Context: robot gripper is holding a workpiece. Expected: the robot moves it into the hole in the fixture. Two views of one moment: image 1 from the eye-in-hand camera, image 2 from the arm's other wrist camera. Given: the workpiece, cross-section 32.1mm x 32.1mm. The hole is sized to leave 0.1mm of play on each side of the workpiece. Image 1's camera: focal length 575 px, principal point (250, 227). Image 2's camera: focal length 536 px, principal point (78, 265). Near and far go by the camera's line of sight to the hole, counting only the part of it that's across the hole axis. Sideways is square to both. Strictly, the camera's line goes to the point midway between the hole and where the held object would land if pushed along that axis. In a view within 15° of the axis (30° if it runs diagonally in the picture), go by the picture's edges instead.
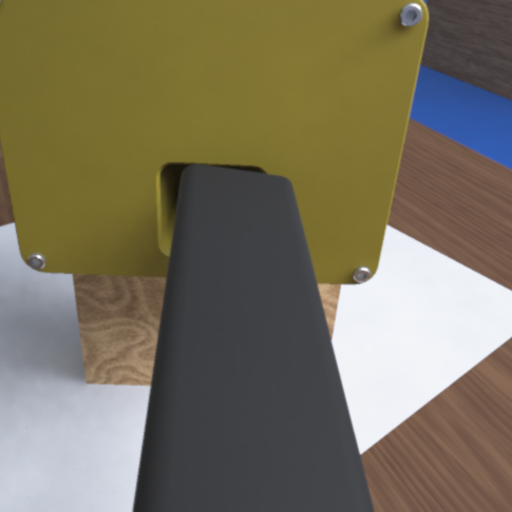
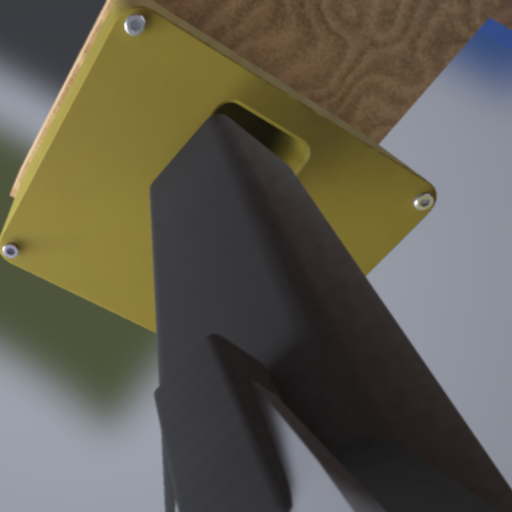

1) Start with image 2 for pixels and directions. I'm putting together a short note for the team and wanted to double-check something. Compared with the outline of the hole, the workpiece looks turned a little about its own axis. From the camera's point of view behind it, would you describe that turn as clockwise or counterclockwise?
Clockwise
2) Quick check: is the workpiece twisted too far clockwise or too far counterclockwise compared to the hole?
clockwise
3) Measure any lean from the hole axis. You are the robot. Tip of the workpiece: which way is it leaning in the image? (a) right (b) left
a
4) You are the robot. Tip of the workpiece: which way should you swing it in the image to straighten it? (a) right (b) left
b
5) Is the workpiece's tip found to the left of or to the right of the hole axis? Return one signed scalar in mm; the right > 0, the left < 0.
-6.6
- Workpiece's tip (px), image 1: (231, 219)
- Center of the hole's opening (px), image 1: (212, 214)
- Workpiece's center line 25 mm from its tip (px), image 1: (232, 266)
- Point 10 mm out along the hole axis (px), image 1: (210, 230)
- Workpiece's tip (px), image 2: (219, 183)
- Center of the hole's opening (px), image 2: (237, 168)
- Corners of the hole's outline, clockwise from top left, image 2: (226, 97), (313, 149), (247, 231), (165, 186)
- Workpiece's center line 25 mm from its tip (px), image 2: (232, 219)
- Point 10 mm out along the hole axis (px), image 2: (244, 180)
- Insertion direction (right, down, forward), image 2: [0.05, -0.51, 0.86]
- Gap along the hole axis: 10.3 mm
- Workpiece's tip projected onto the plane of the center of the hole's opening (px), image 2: (213, 171)
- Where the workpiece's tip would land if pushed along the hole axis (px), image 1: (231, 202)
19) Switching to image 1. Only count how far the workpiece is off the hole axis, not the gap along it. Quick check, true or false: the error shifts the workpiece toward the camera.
True
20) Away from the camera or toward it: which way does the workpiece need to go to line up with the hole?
away
